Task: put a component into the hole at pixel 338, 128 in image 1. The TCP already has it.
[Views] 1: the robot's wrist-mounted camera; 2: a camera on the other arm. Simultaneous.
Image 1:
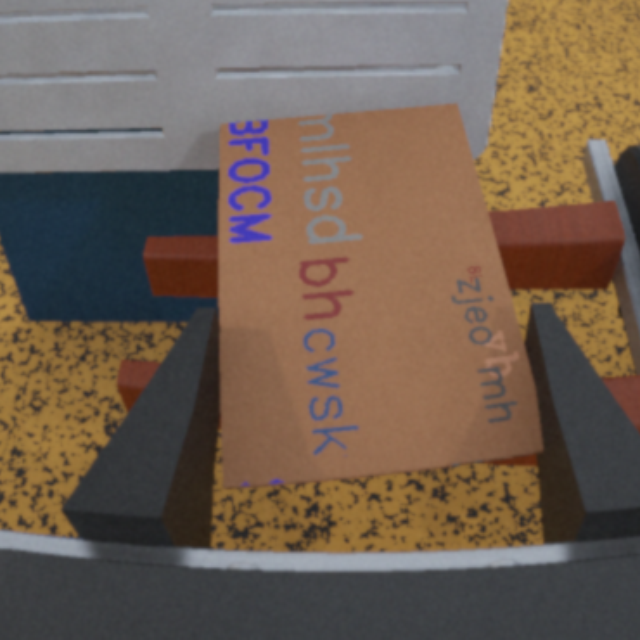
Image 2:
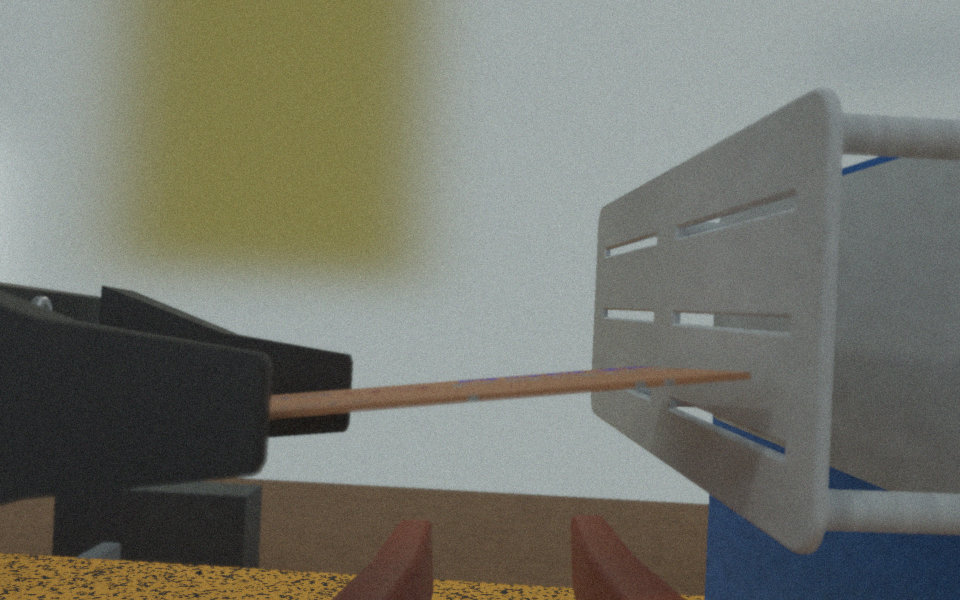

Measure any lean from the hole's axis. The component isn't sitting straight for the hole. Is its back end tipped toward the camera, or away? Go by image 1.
Away
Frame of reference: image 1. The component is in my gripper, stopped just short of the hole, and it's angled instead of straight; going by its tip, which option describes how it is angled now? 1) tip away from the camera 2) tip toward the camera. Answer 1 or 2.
2
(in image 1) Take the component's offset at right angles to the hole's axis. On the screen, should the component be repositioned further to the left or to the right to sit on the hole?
It should be repositioned further to the left.
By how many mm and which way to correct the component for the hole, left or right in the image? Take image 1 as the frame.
1 mm left
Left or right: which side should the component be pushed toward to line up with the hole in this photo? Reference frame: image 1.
left
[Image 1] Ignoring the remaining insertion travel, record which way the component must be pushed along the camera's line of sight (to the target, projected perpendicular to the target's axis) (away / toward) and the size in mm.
Away, 8 mm
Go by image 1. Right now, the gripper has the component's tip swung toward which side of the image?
Left
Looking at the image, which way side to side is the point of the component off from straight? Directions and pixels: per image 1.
Left
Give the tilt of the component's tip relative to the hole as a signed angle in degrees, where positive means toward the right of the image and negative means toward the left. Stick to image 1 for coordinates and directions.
-1.6°
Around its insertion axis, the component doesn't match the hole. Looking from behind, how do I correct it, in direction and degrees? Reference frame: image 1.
Clockwise by 3.3°
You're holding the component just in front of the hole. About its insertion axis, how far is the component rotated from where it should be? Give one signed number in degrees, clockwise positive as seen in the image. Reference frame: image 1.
-3.3°
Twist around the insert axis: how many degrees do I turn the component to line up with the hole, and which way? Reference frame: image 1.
3.3°, clockwise
